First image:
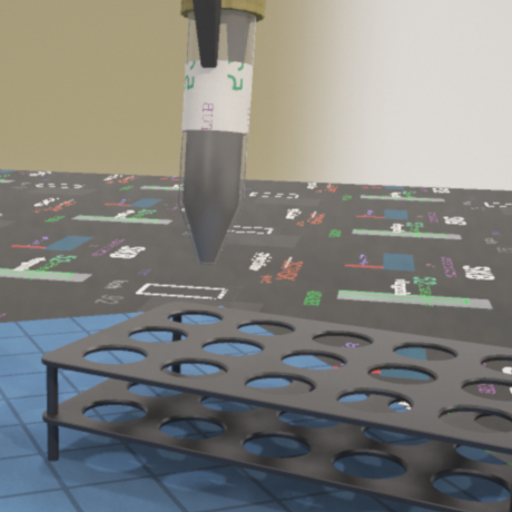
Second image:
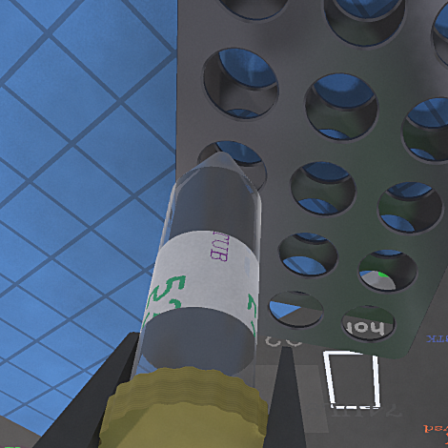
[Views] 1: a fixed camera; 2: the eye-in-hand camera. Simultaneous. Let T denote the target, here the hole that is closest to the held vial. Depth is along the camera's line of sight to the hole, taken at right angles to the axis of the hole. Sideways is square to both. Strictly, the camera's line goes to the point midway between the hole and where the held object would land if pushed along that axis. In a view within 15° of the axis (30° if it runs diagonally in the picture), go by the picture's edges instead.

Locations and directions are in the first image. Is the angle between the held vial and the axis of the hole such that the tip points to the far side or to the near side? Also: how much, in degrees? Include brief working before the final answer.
If it were straight, the held vial would be seen about 79° from end-on
It's seen about 87° from end-on
Its rear end leans 87 - 79 = 8° to the far side, so its tip points to the near side
Answer: near side, 8 degrees

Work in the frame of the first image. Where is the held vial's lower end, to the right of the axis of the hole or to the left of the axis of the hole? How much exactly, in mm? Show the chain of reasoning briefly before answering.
Tip at (206, 264), hole at (193, 367)
Gap along the axis ≈ 43.1 mm
Pushed straight in, it lands at (203, 367)
Its miss has a component of 10.2 px right
Scale that way ≈ 2.44 px/mm
Offset = 10.2 / 2.44 = 4.2 mm
Answer: right, 4.2 mm
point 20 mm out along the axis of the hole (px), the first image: (194, 320)
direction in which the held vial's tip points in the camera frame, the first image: [-0.06, 0.99, 0.12]
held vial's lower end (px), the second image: (222, 160)
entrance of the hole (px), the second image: (239, 86)
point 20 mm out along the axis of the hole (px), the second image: (229, 113)
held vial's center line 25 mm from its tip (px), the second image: (216, 207)
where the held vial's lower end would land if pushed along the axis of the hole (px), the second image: (246, 96)
